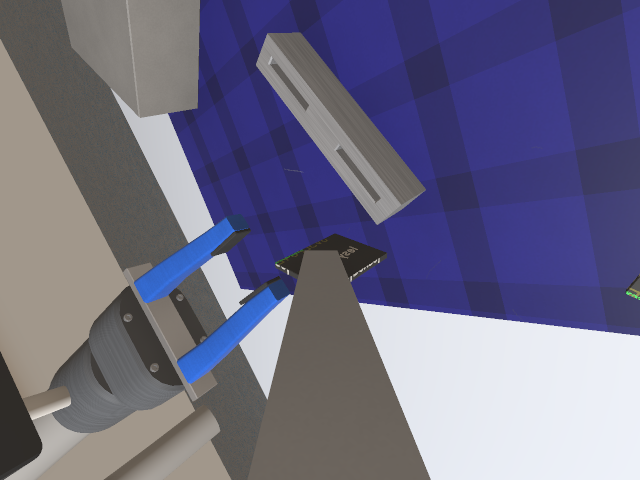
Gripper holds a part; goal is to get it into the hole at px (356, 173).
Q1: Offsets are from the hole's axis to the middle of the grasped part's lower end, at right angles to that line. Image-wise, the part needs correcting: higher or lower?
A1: Higher
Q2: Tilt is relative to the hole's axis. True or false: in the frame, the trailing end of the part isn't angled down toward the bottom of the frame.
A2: True
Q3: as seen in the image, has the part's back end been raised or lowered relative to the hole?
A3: it's been raised.
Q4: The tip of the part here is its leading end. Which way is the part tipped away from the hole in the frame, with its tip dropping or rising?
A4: dropping
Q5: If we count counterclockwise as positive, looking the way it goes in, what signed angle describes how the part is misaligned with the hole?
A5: 42°
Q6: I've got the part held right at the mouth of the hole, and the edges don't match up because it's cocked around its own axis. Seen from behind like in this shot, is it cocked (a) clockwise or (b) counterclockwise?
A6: b
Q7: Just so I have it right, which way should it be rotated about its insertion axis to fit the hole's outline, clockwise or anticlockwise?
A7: Clockwise
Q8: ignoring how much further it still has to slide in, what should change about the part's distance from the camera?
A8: make it closer
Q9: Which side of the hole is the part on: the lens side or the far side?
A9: the far side
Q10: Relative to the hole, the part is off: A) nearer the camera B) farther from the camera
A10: B
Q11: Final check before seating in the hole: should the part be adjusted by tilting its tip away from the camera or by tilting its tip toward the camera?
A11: It should be adjusted by tilting its tip 4° toward the camera.
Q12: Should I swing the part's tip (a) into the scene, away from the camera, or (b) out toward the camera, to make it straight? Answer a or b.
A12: b
